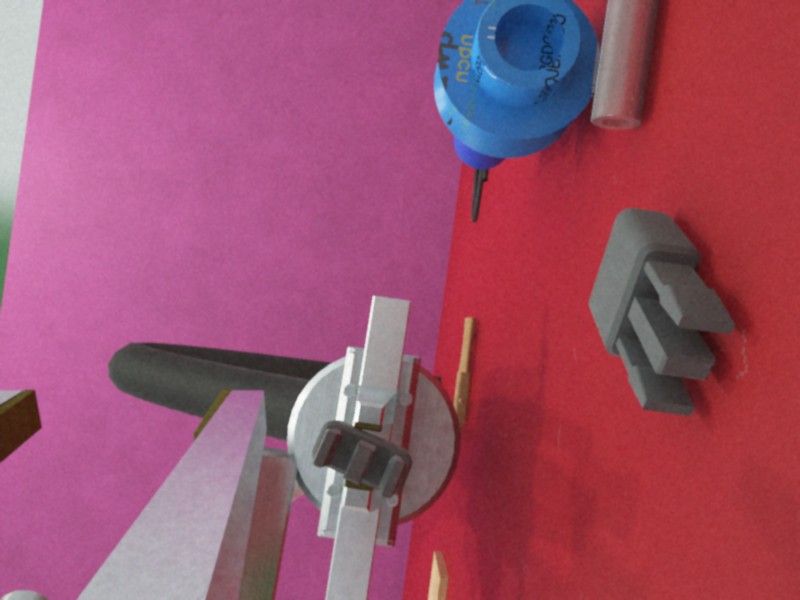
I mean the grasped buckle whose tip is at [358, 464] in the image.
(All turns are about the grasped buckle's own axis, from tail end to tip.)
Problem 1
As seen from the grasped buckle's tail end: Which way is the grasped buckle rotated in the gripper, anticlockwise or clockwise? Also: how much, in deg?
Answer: anticlockwise, 15 deg
